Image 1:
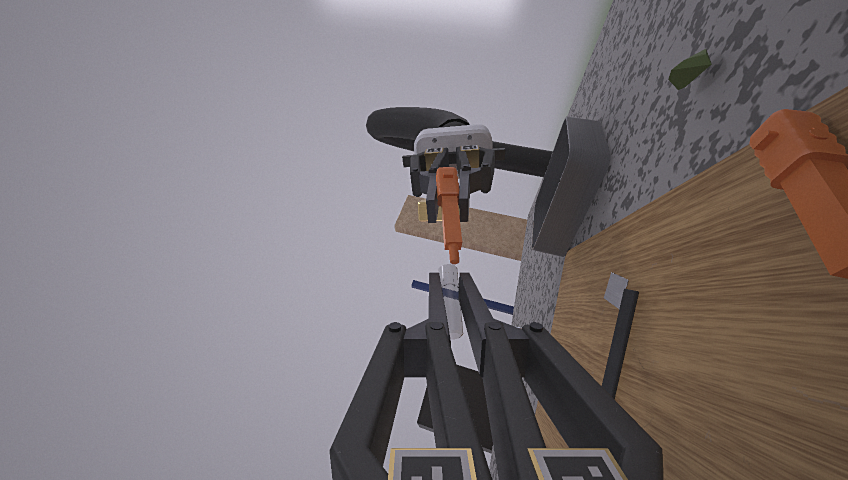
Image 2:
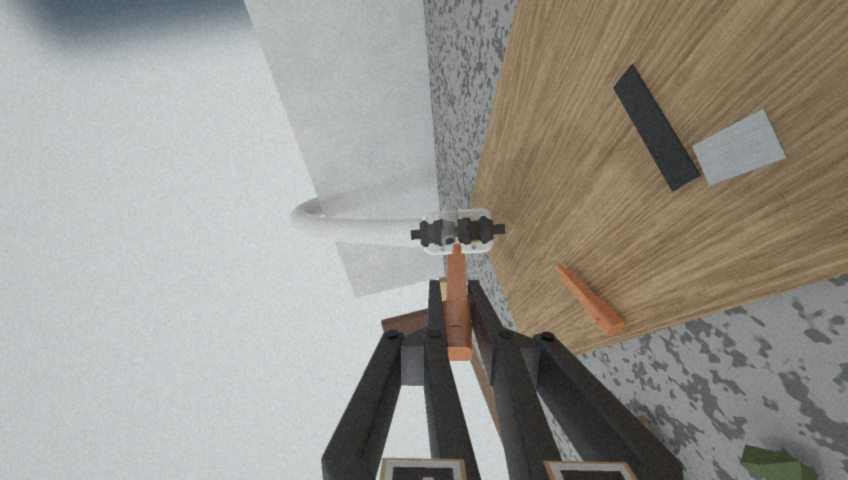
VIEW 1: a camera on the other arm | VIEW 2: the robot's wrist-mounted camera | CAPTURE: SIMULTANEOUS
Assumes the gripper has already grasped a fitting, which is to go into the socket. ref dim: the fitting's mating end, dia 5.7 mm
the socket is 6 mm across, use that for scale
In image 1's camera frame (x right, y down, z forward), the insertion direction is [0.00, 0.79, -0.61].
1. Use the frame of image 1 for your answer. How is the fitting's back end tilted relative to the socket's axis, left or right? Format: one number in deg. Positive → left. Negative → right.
0.5
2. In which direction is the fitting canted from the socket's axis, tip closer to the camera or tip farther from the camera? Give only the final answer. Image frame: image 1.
farther
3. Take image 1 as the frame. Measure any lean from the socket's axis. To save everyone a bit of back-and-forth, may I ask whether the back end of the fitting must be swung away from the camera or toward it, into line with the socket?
Away
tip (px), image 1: (454, 262)
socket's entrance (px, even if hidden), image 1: (447, 269)
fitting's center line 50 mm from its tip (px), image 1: (448, 198)
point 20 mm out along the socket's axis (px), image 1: (445, 241)
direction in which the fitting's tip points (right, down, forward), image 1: [0.01, 0.82, -0.57]
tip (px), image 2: (456, 246)
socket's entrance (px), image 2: (449, 241)
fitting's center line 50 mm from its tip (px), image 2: (456, 310)
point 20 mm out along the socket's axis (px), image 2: (449, 262)
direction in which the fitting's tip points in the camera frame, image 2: [0.10, -0.65, 0.76]
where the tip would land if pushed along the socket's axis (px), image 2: (456, 241)
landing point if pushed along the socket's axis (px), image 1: (455, 268)
